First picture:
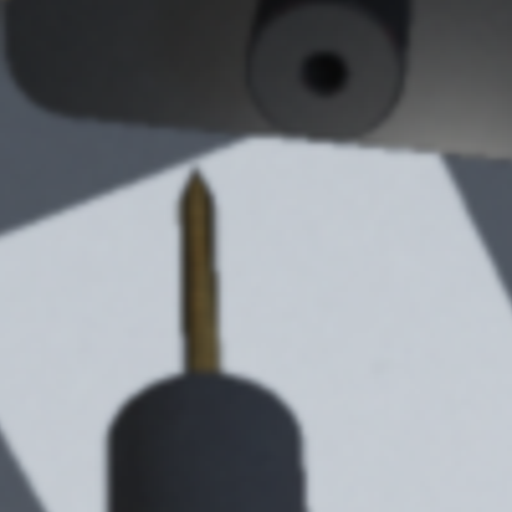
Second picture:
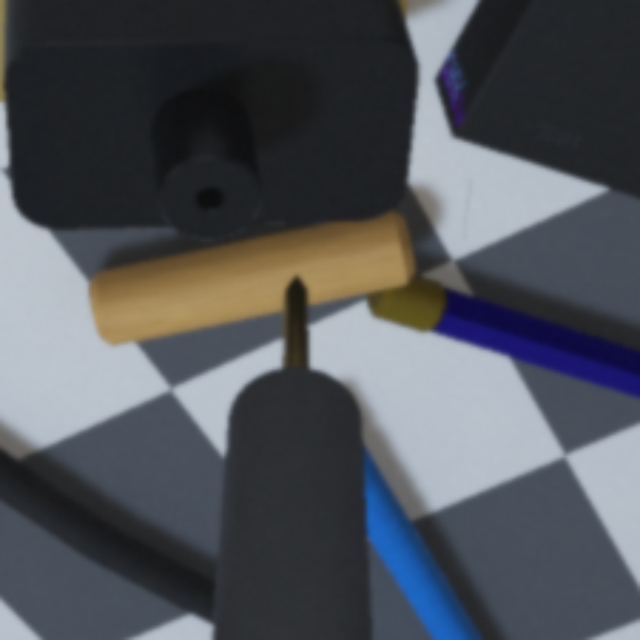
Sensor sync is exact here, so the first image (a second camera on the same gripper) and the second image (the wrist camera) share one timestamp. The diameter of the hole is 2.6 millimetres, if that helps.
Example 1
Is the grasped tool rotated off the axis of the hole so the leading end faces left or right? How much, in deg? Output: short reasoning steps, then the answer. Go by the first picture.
Leading end at [195, 167]
30 mm back along its center line: [205, 501]
If it were straight, that would be at [139, 411]
The difference has a component of 82.1 px right
At about 18.93 px/mm, that's 82.1 / 18.93 = 4.3 mm
Its tail end leans asin(4.3 / 30) = 8° that way, so its leading end points left
Answer: Left, 8°
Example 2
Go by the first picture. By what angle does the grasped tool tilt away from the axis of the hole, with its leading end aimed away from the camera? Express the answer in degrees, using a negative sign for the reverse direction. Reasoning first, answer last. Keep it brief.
If it were straight, the grasped tool would be seen about 26° from end-on
It's seen about 36° from end-on
Its tail end leans 36 - 26 = 10° away from the camera, so its leading end points towards the camera
Answer: -10
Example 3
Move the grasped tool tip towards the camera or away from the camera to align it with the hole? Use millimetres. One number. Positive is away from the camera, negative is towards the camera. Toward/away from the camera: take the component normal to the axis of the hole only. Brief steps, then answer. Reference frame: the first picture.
The first picture: leading end at [195, 167], hole at [324, 73]
The second picture: leading end at [296, 276], hole at [210, 200]
Let g be the gap along the axis, d the offset away from the first picture's camera, and s the offset to the right in the first picture
s ≈ -6.7 mm
In the first picture it looks 6.8 mm out along the axis: 0.4 g + 0.91 d + 0.04 s = 6.8
In the second picture it looks 7.9 mm out along the axis: 0.59 g - 0.78 d - 0.18 s = 7.9
Solving: g = 13.7 mm, d = 1.8 mm
Answer: -1.8
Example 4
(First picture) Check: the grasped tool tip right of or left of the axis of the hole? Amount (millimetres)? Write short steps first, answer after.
Leading end at [195, 167], hole at [324, 73]
Gap along the axis ≈ 13.5 mm
Pushed straight in, it lands at [216, 77]
Its miss has a component of 105.2 px left
Scale that way ≈ 15.65 px/mm
Offset = 105.2 / 15.65 = 6.7 mm
Answer: Left, 6.7 mm
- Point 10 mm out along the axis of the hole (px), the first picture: [313, 139]
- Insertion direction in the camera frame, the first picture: [0.12, -0.48, 0.87]
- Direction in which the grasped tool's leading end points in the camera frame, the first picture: [0.00, -0.64, 0.77]
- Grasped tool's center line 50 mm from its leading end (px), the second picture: [292, 614]
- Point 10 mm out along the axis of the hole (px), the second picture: [219, 263]
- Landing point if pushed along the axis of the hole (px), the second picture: [280, 190]
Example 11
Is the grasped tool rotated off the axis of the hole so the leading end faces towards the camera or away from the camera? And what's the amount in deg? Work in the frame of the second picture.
Away, 12°
